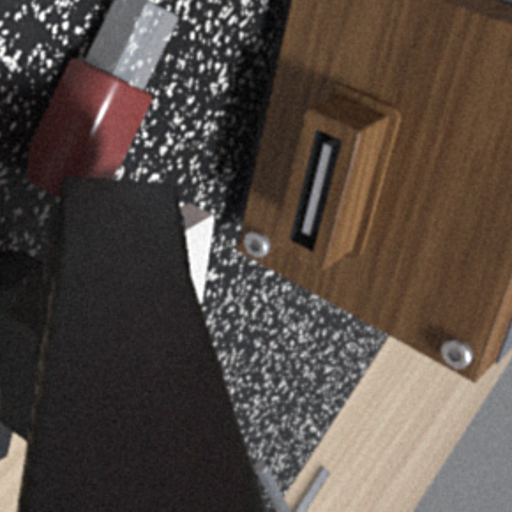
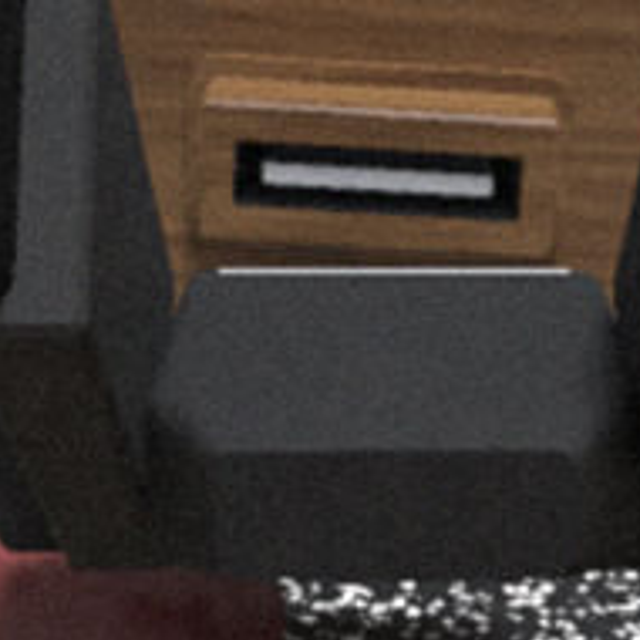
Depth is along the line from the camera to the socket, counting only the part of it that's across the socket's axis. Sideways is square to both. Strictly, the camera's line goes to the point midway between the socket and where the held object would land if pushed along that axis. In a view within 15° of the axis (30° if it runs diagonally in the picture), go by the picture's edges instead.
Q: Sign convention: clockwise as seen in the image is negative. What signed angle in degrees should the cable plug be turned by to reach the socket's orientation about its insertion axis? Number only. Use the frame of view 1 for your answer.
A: -3.4
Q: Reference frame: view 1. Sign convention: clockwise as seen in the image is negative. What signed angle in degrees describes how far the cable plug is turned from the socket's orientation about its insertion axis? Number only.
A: 3.4
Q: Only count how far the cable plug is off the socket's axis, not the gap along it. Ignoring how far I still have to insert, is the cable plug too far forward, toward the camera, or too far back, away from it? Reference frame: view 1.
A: It's too far back.
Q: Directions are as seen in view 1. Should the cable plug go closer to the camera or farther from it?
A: Closer
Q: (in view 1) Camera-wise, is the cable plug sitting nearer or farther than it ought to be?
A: farther
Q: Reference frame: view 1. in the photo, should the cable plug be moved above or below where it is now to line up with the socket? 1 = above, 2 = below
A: 1
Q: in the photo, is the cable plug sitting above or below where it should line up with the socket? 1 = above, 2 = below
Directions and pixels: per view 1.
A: 2
